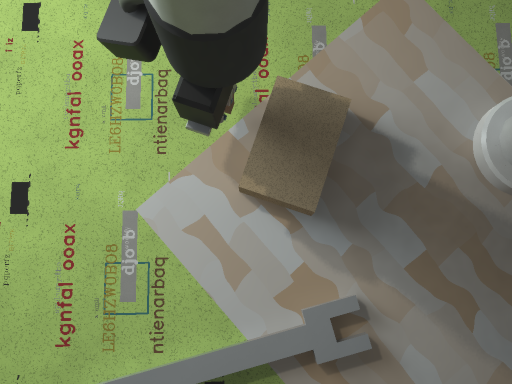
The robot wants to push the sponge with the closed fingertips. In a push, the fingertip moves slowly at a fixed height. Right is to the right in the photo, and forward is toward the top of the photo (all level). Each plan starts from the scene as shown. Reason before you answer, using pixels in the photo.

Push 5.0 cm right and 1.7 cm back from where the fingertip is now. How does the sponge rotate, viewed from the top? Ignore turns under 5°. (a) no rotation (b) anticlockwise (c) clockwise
Center of mass: [294, 146]
Path: [227, 107] to [285, 126]
Looking along the push, its line passes 1.3 cm left of the center of mass.
Pushing on the left turns it clockwise.
Answer: c

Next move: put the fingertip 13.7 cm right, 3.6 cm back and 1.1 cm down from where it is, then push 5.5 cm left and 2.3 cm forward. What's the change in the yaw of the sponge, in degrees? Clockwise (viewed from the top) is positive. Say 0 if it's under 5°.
Center of mass: [294, 146]
Path: [382, 150] to [320, 125]
Looking along the push, its line passes 2.8 cm right of the center of mass.
Pushing on the right turns it counterclockwise.
Answer: -15
